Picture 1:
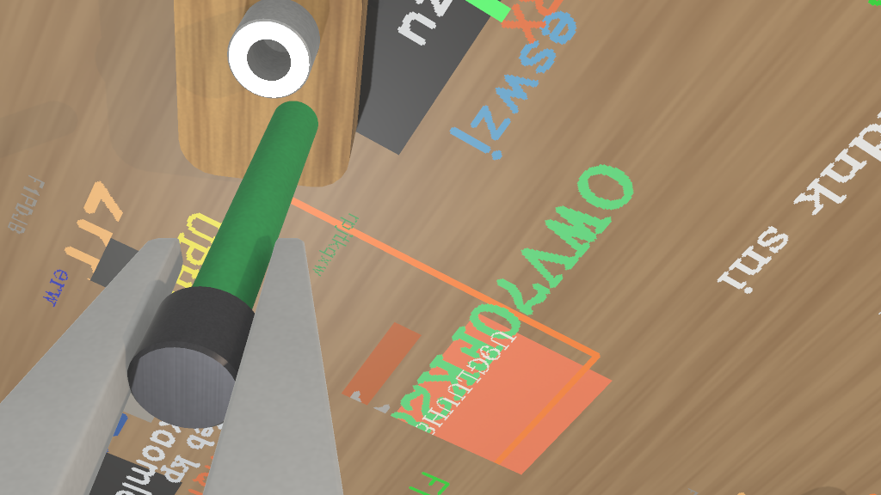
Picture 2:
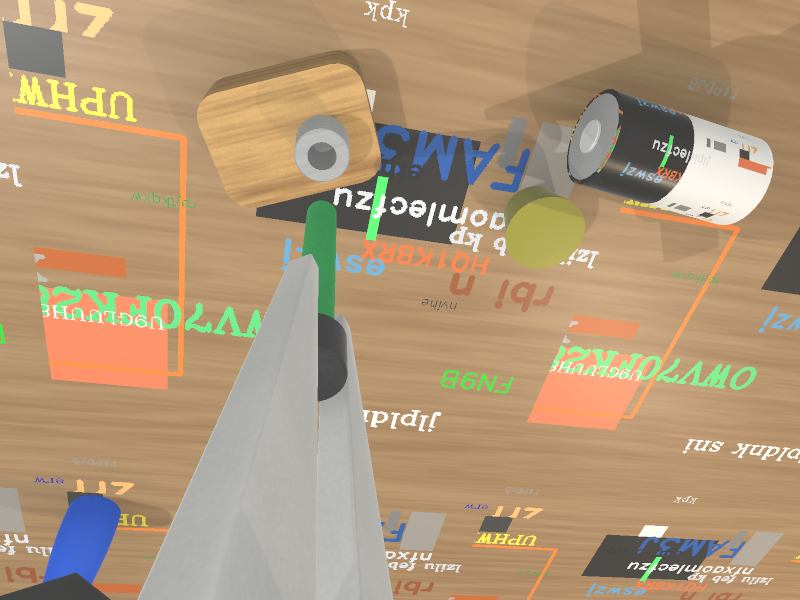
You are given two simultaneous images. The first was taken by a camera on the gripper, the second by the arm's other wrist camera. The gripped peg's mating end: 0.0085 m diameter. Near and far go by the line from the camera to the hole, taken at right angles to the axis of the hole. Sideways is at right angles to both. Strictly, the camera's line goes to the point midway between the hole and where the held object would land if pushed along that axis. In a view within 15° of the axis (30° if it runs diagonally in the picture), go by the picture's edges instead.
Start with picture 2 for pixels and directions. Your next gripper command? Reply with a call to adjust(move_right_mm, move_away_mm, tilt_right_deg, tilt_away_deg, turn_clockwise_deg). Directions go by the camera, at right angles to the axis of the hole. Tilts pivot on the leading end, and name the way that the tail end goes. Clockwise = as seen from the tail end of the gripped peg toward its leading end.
adjust(-0.8, -9.1, 1, 1, 0)
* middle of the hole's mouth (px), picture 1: (269, 60)
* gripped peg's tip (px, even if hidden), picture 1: (296, 120)
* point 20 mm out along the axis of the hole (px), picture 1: (249, 100)
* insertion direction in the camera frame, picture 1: [0.02, -0.55, 0.83]
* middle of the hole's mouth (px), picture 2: (322, 156)
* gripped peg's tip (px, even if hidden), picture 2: (321, 213)
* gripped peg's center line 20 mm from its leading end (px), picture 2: (319, 244)
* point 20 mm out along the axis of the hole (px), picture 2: (320, 181)
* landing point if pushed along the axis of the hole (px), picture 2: (323, 183)
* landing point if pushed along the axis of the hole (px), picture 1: (311, 75)
